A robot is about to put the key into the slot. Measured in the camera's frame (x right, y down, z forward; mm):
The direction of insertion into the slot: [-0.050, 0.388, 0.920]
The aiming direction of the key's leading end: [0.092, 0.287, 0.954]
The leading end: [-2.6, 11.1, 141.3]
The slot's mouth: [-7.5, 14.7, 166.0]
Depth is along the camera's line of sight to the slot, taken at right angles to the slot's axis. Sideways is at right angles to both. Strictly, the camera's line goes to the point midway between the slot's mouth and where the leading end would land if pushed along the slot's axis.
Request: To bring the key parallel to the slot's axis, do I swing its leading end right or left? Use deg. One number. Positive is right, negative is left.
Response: -8
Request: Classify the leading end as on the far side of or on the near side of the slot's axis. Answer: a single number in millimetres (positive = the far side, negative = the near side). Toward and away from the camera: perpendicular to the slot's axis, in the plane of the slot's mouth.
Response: -6.1
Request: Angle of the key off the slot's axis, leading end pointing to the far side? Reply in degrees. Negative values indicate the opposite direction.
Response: +7
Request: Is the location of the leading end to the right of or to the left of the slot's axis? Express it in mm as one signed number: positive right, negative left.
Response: +3.9
